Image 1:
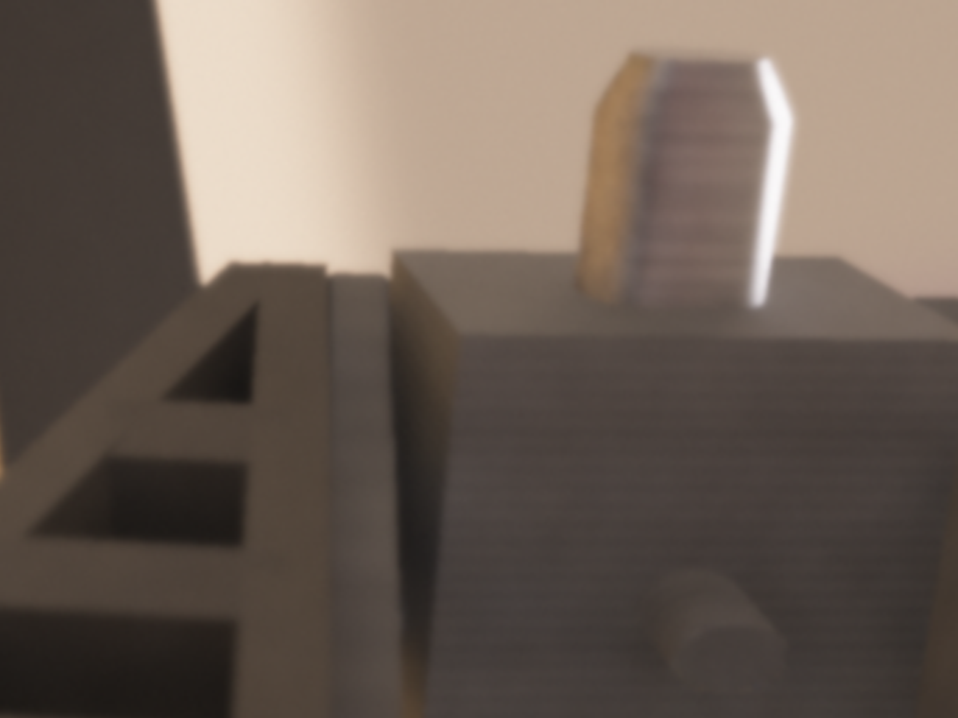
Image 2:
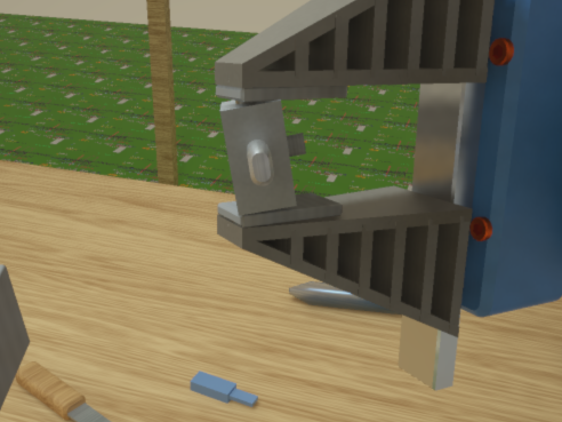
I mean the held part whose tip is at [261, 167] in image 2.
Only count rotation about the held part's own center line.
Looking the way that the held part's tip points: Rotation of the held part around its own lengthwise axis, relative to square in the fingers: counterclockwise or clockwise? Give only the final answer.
Clockwise
